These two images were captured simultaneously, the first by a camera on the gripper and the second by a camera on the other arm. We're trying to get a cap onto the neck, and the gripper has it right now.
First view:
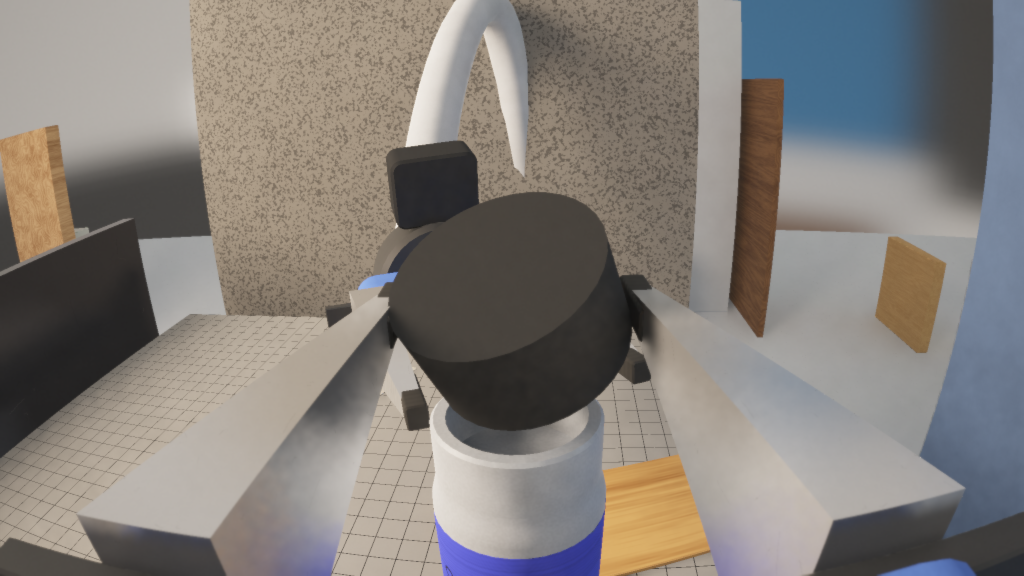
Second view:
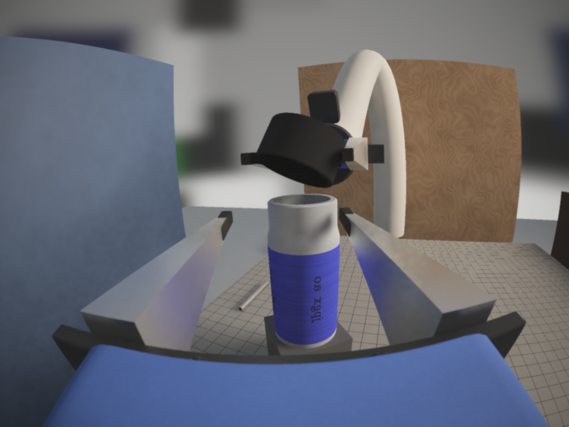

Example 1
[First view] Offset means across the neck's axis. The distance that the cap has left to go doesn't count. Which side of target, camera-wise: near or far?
Far.

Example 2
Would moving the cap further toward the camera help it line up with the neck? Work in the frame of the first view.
Yes

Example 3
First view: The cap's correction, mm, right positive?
-4.0 mm

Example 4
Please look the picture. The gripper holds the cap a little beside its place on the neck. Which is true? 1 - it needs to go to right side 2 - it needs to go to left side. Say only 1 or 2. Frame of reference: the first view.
2

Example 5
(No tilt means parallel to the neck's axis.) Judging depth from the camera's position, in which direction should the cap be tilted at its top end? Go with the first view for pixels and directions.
Away from the camera's position

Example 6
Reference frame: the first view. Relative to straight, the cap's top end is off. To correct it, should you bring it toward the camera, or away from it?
away
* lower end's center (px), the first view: [530, 341]
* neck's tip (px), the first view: [516, 412]
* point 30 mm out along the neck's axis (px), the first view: [513, 304]
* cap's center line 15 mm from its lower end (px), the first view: [510, 302]
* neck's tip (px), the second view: [302, 199]
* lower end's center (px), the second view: [293, 171]
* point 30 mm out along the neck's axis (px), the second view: [300, 152]
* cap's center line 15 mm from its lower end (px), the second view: [301, 150]
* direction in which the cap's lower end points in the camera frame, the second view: [-0.37, 0.93, -0.08]
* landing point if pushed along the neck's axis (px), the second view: [294, 200]
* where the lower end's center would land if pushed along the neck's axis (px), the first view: [531, 404]

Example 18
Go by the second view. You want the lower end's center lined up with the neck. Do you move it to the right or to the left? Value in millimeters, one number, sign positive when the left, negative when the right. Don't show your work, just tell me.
-4.9
